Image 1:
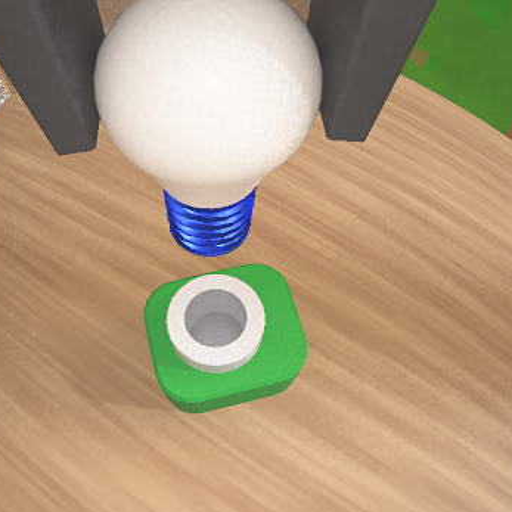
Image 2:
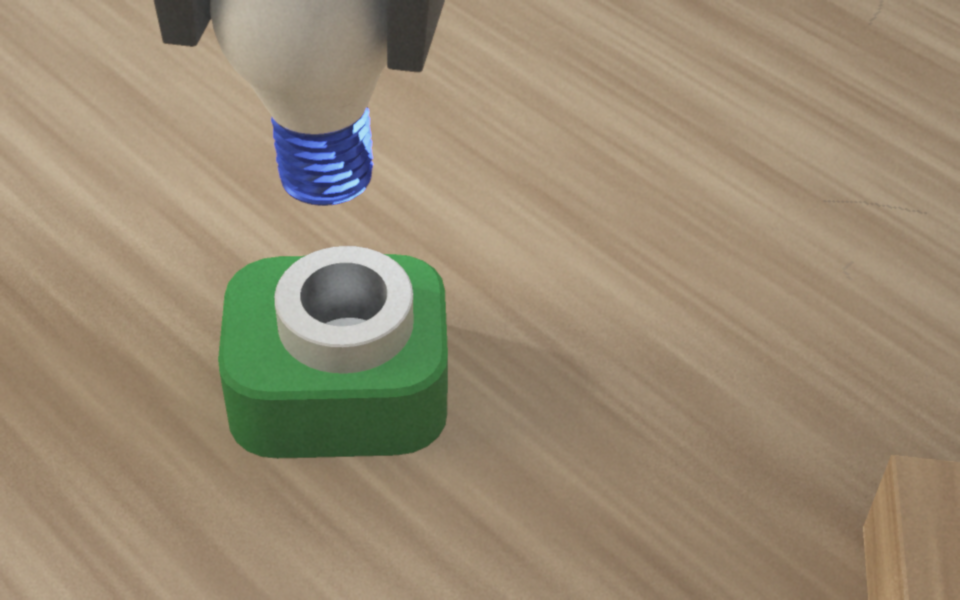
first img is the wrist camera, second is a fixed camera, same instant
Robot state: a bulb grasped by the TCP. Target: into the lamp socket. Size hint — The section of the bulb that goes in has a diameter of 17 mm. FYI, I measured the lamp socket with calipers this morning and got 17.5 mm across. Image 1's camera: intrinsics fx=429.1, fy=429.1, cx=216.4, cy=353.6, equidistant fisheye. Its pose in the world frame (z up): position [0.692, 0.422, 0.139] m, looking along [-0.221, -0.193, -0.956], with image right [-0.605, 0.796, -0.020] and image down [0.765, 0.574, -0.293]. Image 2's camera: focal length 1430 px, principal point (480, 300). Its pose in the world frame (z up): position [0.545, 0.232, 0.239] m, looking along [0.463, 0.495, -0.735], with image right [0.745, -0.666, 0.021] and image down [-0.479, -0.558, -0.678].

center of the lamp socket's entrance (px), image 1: (215, 317)
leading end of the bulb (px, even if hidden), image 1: (210, 223)
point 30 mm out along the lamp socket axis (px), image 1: (212, 264)
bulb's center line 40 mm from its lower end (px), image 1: (207, 60)
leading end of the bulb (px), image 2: (326, 176)
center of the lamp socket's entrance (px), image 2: (343, 293)
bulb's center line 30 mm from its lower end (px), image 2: (311, 38)
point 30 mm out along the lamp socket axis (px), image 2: (335, 183)
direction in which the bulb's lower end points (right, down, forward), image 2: [0.00, 0.69, 0.73]
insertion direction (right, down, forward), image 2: [-0.02, 0.68, 0.74]
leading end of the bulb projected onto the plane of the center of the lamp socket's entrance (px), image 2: (337, 315)
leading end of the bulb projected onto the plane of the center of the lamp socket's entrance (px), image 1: (214, 298)
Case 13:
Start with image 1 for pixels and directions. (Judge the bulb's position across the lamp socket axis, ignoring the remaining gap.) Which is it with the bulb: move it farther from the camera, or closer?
Move it closer to the camera, 5.9 mm.
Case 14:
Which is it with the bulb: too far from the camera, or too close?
Too far from the camera, 5.9 mm.
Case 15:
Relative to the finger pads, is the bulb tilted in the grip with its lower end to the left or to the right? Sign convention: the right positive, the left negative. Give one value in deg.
-1
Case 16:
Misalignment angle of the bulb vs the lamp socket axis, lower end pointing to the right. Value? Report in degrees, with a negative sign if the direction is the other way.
-1
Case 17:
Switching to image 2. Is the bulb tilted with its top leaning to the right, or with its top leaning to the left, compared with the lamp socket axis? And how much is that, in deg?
left, 1 deg
